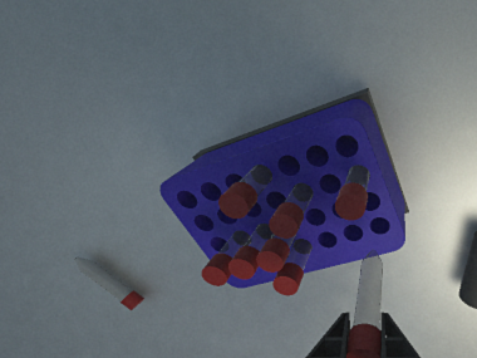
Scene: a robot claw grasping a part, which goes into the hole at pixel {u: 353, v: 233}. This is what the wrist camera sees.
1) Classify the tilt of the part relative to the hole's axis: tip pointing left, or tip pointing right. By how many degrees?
left, 1°
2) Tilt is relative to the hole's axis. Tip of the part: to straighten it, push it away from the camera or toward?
Away
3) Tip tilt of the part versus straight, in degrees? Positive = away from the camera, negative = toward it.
-4°
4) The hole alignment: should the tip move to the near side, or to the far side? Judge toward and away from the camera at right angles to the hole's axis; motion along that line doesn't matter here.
far side
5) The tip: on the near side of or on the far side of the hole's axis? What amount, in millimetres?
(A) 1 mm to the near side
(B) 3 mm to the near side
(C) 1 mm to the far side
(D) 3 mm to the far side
B
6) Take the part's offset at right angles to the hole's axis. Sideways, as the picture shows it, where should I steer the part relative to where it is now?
Further left
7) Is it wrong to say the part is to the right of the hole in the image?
No
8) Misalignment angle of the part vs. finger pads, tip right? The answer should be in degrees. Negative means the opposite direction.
3
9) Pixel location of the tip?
(373, 251)
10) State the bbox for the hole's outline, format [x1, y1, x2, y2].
[343, 224, 363, 241]
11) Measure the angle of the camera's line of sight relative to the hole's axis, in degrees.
35°
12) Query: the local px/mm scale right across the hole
1.6
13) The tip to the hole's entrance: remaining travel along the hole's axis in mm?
18 mm
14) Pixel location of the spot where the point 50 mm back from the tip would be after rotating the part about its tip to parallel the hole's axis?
(365, 320)
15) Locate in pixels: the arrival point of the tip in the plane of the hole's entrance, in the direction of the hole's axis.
(375, 233)
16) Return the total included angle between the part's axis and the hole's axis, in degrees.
4°
